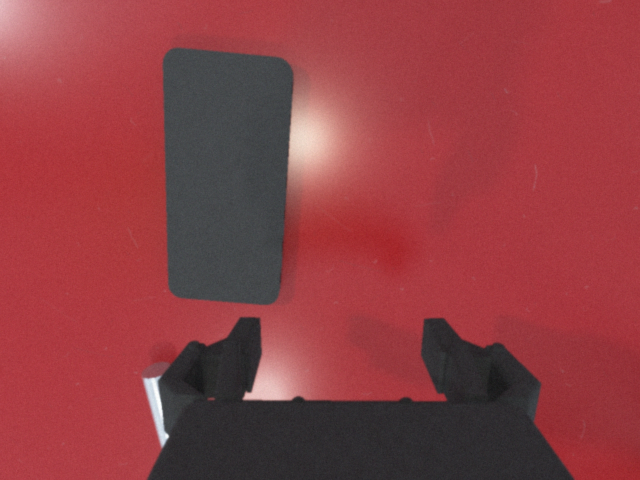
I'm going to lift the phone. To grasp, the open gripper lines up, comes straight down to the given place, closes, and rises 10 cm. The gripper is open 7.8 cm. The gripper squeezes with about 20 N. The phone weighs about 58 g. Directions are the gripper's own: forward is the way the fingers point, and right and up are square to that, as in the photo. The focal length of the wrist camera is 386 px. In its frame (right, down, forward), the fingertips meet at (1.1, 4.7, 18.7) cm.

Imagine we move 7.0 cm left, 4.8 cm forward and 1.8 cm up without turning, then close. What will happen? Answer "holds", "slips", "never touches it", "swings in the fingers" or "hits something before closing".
holds
